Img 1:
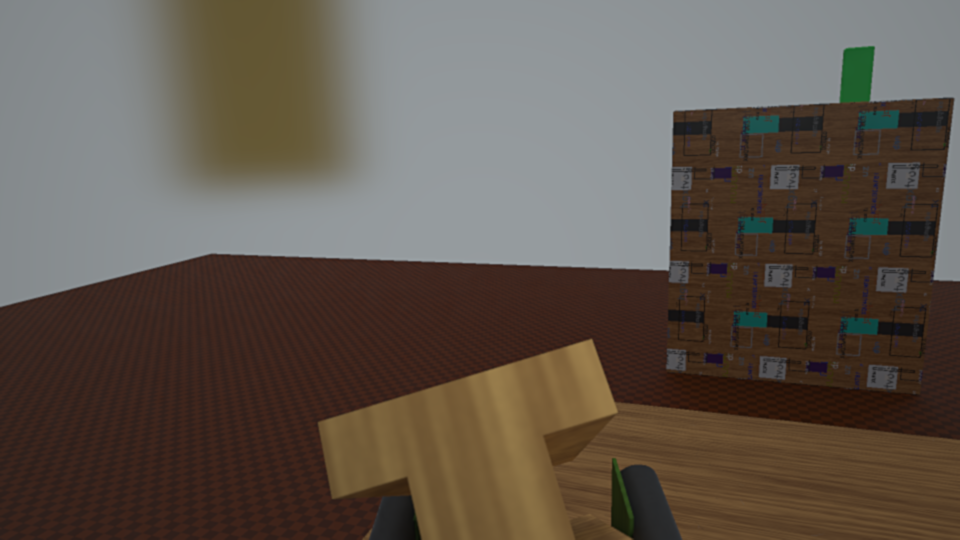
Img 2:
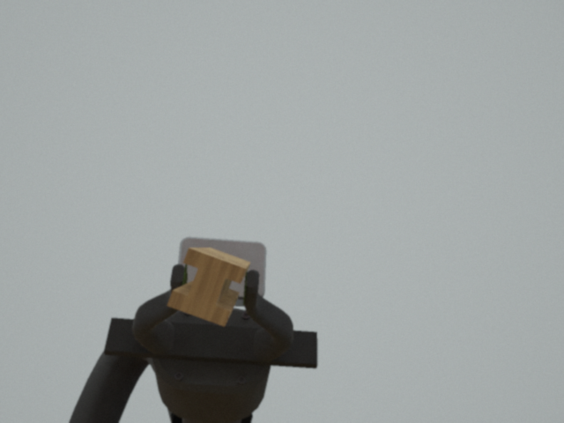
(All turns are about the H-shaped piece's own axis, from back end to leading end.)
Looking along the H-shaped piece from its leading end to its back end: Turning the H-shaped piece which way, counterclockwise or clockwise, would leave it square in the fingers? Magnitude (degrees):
Counterclockwise, 15°
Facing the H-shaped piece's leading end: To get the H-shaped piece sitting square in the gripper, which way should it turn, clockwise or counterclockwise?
Counterclockwise
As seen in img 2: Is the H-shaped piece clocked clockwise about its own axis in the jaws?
Yes
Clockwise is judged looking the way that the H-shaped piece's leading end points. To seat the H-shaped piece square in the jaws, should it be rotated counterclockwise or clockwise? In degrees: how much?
Clockwise, 15°
